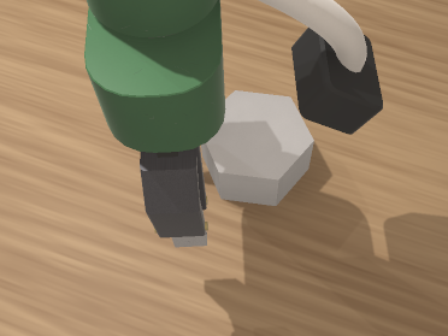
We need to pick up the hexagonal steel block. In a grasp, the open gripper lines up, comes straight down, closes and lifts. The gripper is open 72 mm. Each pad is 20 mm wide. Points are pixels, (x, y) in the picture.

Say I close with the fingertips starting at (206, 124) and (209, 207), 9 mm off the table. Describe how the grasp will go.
It slips out as the fingers close.
